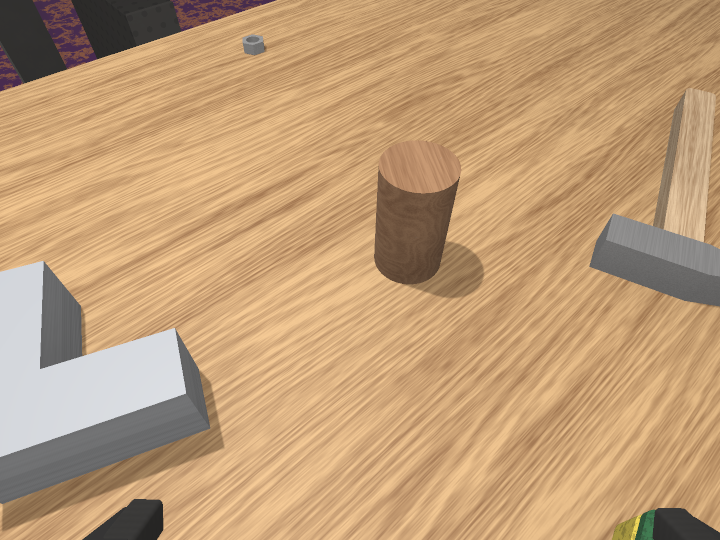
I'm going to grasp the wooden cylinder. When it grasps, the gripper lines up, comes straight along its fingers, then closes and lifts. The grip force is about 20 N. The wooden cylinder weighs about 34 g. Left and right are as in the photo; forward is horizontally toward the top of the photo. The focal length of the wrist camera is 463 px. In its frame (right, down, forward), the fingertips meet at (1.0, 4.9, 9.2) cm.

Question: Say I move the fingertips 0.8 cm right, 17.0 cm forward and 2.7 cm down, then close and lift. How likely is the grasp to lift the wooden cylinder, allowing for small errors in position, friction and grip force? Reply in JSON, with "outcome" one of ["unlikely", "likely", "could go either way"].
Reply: {"outcome": "unlikely"}
